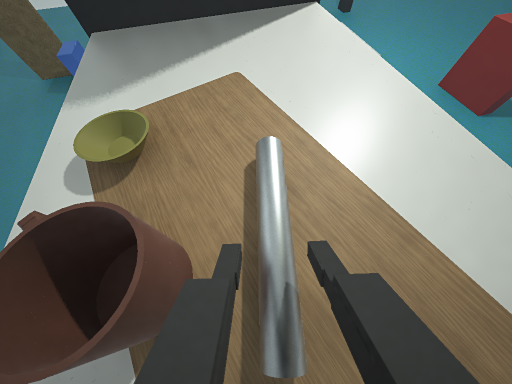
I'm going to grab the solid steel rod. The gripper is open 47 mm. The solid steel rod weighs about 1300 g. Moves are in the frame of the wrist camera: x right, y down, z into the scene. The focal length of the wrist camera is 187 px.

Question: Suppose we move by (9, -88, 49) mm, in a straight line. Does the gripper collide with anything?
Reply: No.
